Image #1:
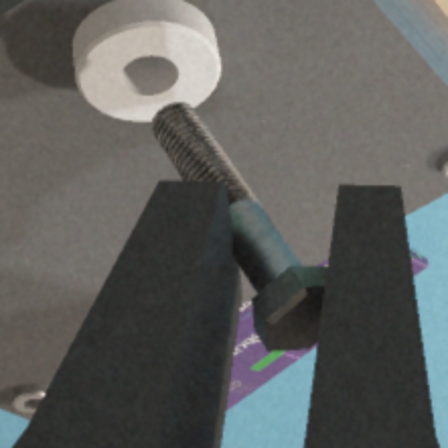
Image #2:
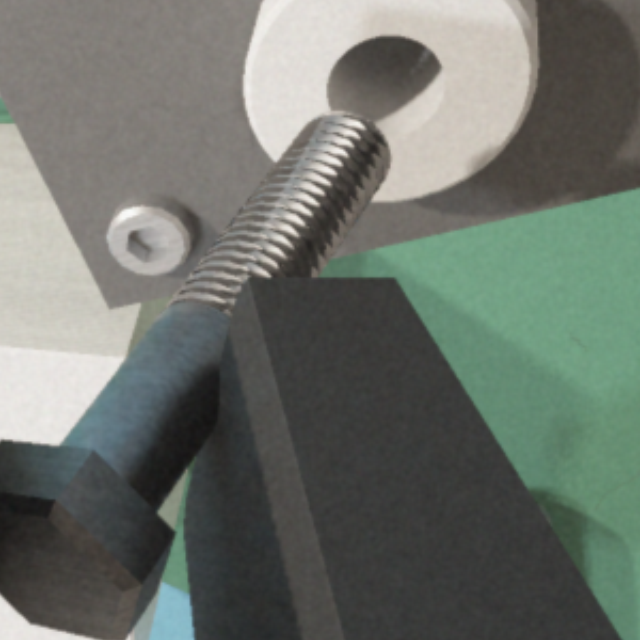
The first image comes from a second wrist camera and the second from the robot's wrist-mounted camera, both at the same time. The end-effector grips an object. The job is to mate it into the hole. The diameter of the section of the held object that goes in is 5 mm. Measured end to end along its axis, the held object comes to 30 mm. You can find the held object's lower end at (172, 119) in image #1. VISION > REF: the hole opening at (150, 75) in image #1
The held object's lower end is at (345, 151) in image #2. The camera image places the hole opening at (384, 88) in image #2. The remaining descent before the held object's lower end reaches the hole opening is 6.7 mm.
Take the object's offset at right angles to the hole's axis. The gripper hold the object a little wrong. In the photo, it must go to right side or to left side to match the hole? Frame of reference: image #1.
Left side
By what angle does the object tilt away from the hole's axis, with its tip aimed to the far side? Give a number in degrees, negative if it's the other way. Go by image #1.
+5
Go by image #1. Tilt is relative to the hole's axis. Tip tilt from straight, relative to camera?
5° away from the camera.
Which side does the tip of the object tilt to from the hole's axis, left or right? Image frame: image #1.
Left
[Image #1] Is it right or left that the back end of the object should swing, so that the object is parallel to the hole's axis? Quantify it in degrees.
Left, 17°
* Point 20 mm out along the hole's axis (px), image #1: (173, 223)
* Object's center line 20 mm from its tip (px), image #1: (257, 246)
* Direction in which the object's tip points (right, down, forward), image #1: [-0.55, -0.62, 0.56]
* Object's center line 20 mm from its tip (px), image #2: (161, 404)
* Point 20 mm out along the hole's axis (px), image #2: (356, 323)
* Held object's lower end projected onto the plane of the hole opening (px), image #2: (355, 84)
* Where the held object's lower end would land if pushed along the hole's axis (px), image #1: (164, 73)
